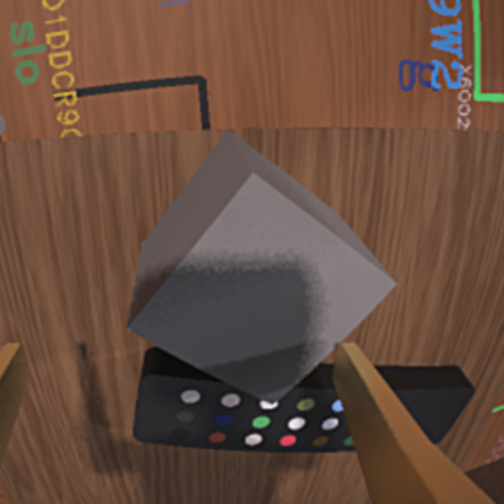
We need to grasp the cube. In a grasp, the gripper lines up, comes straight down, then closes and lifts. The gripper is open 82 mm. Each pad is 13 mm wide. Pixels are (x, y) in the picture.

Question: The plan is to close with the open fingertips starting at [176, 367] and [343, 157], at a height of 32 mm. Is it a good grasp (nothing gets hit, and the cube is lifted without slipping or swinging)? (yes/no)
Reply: yes
